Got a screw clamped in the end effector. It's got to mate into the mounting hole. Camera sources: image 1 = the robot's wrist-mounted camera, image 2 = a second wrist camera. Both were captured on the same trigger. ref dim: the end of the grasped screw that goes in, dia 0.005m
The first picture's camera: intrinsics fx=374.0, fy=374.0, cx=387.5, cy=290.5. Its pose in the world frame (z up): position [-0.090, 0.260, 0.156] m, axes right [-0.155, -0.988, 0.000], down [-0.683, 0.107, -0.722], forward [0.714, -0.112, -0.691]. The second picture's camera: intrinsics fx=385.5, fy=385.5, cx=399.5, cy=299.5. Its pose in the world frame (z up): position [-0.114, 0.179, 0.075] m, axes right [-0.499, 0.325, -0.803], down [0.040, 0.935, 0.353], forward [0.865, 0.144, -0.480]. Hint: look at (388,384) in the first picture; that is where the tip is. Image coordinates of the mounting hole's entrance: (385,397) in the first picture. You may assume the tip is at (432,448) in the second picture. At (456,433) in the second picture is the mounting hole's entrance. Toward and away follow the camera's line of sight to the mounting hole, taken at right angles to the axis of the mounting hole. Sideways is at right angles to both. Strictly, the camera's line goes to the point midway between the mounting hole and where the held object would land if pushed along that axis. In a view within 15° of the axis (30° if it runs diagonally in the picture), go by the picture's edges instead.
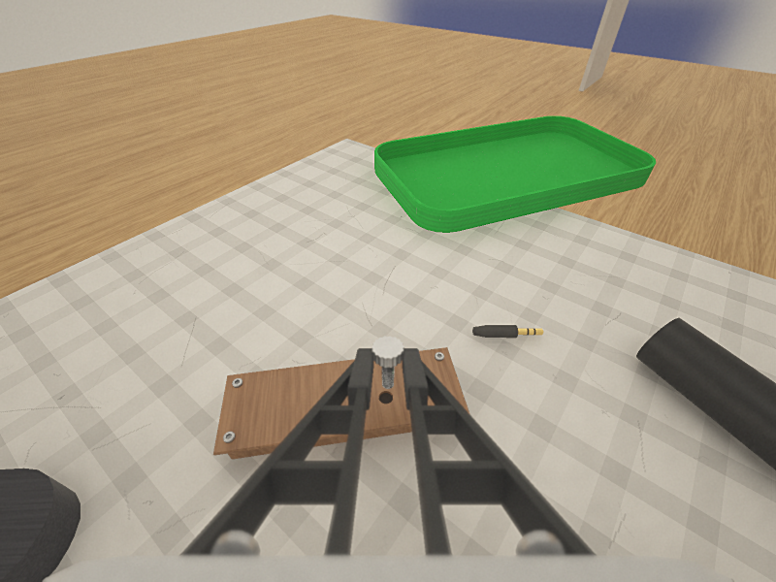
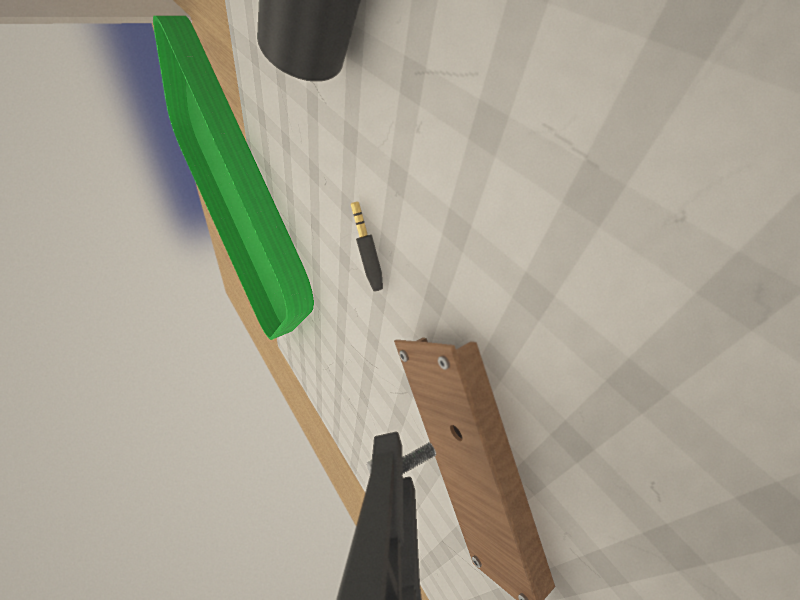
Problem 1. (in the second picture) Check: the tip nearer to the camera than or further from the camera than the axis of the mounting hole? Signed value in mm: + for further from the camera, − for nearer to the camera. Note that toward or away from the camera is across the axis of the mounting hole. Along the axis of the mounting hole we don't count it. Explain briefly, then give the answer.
The second picture: tip at (432,448), mounting hole at (456,433)
The first picture: tip at (388,384), mounting hole at (385,397)
Let g be the gap along the axis, d the offset away from the second picture's camera, and s the offset downward in the second picture
s ≈ -0.2 mm
In the second picture it looks 9.4 mm out along the axis: 0.9 g + 0.44 d = 9.4
In the first picture it looks 0.9 mm across the axis (right is positive): -0.65 d - 0.76 s = 0.9
Solving: g = 11.0 mm, d = -1.2 mm
Answer: -1.2
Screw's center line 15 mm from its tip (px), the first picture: (387,358)
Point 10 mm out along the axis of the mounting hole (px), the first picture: (385,384)
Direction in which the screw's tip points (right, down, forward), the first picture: [0.00, 0.81, 0.58]
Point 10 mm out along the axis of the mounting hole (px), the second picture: (434,448)
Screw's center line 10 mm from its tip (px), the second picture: (406,463)
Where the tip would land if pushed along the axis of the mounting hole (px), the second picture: (456,431)
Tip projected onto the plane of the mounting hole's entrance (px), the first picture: (388,398)
